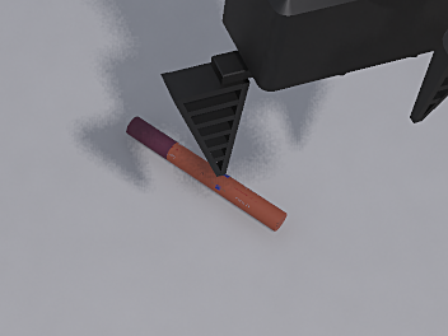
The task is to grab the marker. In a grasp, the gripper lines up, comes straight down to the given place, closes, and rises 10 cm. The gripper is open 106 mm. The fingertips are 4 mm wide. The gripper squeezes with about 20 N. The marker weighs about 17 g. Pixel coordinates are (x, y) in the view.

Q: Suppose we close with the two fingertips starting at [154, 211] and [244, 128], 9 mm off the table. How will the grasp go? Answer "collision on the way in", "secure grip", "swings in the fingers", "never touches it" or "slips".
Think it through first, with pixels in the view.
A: Way in: clear.
The fingers overlap it by 7 mm from their tips.
Width at the pads: 15 mm
Once gripped, the pads press on it about 5° from head-on.
Weight: about 17 g
Center of mass: [203, 171], 3 mm horizontally from the middle of where it's gripped
The pads can hold that.
Answer: secure grip
